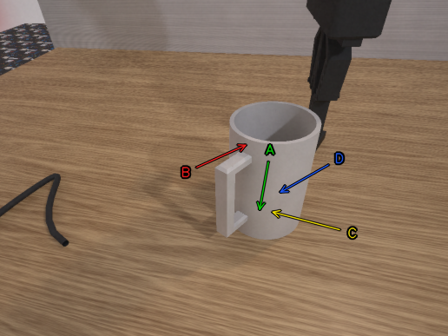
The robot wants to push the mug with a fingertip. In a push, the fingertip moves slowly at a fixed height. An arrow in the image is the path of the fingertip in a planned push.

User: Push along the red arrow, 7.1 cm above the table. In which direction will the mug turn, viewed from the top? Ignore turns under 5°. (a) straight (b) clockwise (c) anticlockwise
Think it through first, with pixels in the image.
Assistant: The push goes from (196, 167) to (245, 145).
In the image, it goes mostly right.
The center of mass is at (263, 181). Projected to the push's height, it's at (265, 156).
The push's line passes above the center of mass.
Pushing right, above the center of mass, turns it clockwise.
Answer: b
